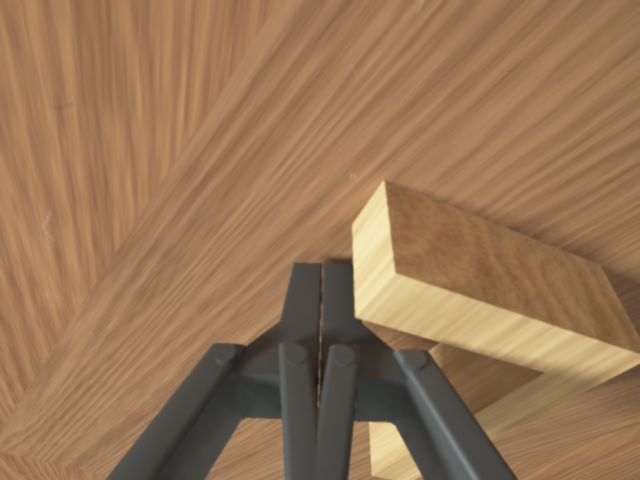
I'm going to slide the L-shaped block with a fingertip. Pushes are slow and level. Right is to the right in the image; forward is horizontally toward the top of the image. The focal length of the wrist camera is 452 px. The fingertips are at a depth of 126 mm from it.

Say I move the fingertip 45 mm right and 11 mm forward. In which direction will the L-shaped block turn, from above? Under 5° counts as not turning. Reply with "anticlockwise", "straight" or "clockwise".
clockwise

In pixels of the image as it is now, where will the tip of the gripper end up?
(496, 266)

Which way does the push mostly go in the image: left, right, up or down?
right
